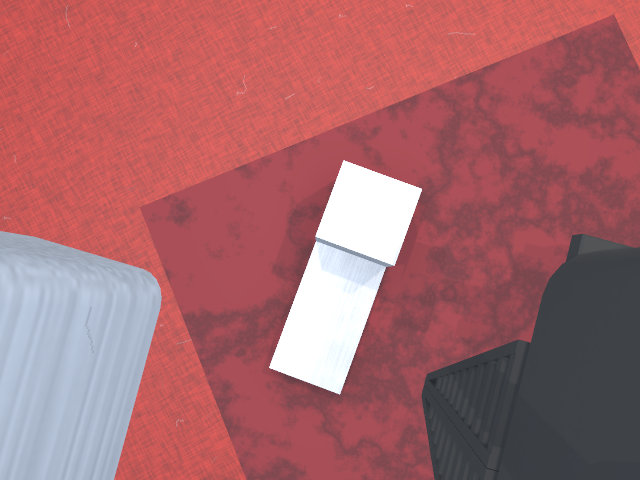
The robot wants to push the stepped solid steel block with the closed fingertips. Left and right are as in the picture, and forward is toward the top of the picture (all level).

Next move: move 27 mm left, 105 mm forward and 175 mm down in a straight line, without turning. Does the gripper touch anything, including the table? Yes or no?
Yes
